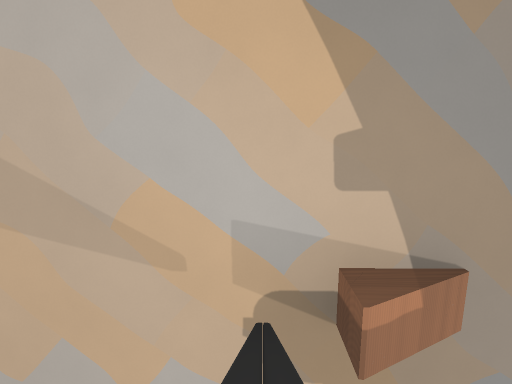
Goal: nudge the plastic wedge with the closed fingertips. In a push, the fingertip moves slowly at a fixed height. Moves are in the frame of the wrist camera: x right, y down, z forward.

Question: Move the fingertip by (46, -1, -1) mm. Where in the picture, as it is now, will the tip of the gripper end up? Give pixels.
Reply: (379, 329)

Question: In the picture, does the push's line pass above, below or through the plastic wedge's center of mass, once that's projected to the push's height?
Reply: Through it

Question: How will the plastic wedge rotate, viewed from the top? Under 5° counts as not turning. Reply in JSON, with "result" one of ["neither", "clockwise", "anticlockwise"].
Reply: {"result": "neither"}
